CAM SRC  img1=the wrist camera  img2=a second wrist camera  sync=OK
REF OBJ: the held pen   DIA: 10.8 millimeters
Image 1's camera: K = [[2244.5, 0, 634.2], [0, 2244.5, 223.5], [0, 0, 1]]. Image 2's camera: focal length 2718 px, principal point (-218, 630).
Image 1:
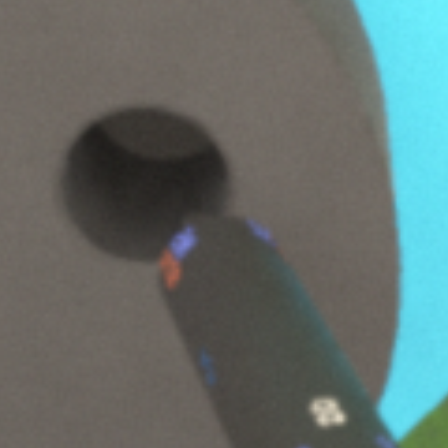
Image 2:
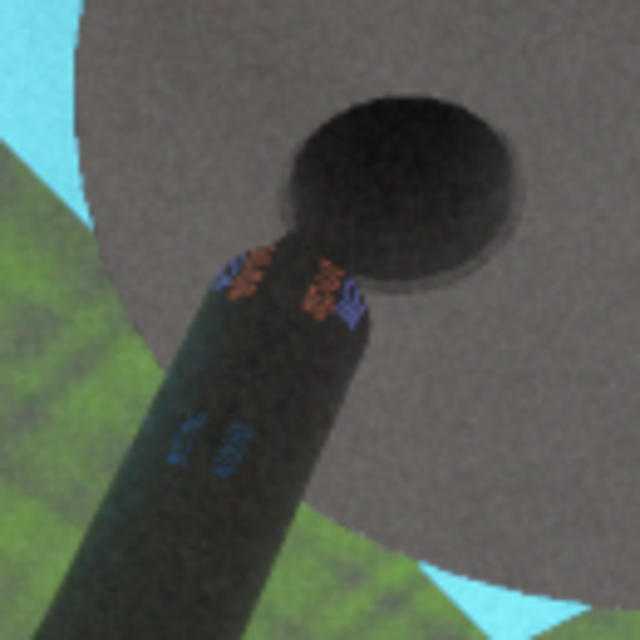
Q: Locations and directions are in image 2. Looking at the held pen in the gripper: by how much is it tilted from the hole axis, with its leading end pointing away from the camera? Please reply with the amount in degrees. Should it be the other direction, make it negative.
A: +2
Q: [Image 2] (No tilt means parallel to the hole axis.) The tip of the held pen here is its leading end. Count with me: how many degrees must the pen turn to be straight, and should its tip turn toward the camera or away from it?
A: 2 degrees, toward the camera.
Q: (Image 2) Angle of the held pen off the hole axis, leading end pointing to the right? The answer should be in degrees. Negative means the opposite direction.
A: +13
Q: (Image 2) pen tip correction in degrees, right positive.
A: -13
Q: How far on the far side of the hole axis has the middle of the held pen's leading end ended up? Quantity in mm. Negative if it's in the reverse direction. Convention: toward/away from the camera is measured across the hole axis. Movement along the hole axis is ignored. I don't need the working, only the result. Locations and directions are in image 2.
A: -2.0
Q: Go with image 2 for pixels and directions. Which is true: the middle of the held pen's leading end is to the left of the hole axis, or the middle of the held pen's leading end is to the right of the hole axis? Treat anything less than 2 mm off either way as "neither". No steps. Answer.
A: left
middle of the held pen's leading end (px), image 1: (191, 217)
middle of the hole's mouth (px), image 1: (145, 189)
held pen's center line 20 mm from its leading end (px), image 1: (236, 301)
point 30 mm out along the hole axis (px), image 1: (120, 324)
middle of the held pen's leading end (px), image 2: (341, 203)
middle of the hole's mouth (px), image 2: (401, 196)
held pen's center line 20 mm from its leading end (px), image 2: (263, 370)
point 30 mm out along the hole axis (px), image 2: (402, 471)
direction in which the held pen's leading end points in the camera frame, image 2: [0.38, -0.63, 0.67]
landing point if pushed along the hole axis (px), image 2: (341, 172)
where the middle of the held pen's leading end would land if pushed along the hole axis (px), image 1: (193, 201)
